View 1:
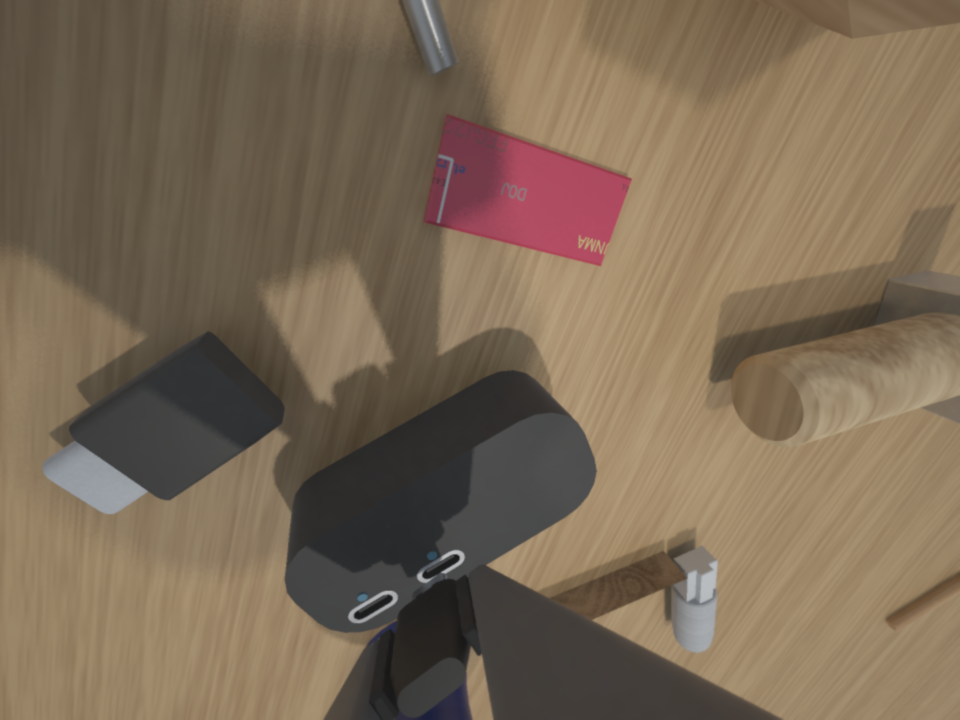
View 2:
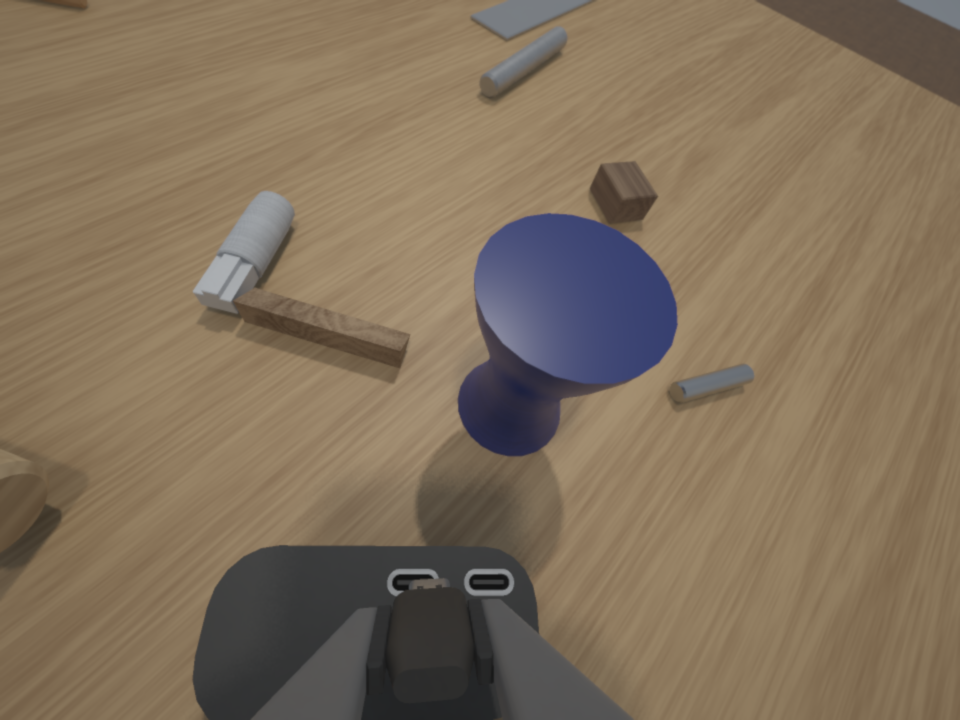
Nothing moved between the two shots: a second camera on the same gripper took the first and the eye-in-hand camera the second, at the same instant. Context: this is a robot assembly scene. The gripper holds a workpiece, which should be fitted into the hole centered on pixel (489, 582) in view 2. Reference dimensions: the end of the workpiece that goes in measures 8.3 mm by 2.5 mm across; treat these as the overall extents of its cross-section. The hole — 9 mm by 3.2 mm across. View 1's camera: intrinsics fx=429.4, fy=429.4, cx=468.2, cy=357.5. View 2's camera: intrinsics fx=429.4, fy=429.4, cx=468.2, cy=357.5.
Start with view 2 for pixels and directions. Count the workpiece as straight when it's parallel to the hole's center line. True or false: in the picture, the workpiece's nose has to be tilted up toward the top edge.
False
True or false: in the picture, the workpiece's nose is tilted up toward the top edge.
True
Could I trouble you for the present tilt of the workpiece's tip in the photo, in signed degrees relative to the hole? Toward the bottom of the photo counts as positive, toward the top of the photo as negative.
-27°
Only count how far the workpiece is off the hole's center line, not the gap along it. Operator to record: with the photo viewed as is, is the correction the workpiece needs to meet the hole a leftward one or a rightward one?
Rightward
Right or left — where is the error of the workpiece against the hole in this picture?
Left
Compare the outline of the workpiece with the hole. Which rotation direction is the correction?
Clockwise
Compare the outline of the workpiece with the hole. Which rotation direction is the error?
Counterclockwise
